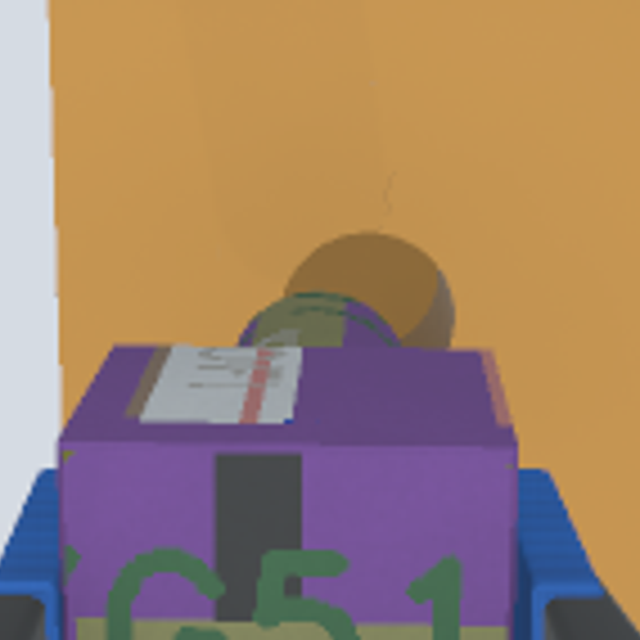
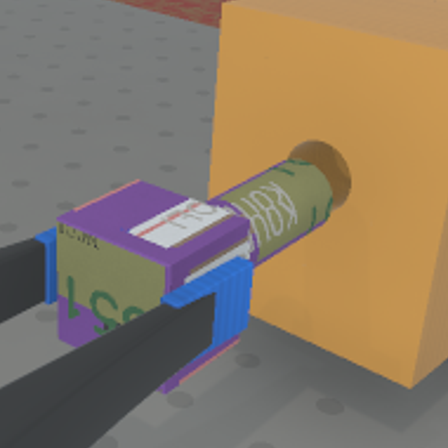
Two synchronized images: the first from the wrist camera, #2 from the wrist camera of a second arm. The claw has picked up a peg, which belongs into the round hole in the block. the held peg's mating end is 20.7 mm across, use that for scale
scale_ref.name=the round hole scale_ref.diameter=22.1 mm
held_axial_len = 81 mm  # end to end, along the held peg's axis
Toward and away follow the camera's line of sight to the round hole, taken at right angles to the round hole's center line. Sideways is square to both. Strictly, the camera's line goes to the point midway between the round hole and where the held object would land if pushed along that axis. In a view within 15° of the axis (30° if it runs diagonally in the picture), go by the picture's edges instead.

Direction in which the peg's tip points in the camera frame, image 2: [0.69, -0.34, 0.64]
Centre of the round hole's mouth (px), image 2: (317, 176)
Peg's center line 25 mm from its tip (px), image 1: (311, 436)
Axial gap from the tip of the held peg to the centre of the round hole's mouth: 17.5 mm
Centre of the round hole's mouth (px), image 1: (367, 318)
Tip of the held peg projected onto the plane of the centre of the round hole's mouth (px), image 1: (317, 337)
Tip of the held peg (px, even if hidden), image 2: (302, 192)
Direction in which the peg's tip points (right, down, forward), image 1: [0.07, -0.22, 0.97]
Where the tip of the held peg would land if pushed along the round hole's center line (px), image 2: (337, 174)
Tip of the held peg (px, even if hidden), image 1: (319, 374)
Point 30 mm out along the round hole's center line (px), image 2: (256, 207)

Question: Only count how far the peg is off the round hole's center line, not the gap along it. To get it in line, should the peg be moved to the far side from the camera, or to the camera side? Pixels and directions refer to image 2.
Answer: To the far side from the camera, 6.4 mm.

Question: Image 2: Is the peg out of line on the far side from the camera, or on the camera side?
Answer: On the camera side, 6.4 mm.

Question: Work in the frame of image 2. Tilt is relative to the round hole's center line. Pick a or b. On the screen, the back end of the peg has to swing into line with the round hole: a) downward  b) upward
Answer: b

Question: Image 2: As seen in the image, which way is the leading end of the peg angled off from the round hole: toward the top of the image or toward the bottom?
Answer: top

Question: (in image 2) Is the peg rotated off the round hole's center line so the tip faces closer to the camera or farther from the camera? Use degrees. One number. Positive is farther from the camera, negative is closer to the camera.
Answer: 2

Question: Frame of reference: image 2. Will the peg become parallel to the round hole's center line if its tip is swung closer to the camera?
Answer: Yes
